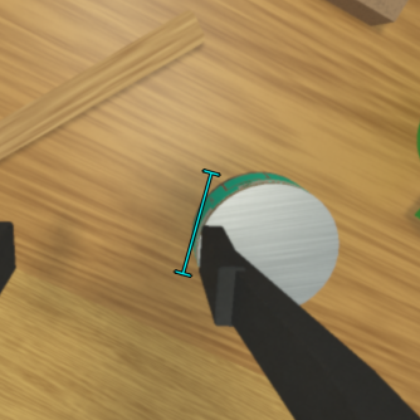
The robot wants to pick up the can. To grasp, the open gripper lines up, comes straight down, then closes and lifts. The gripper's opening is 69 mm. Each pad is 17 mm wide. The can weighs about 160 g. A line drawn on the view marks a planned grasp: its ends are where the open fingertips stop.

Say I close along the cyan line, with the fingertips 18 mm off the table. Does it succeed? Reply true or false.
false
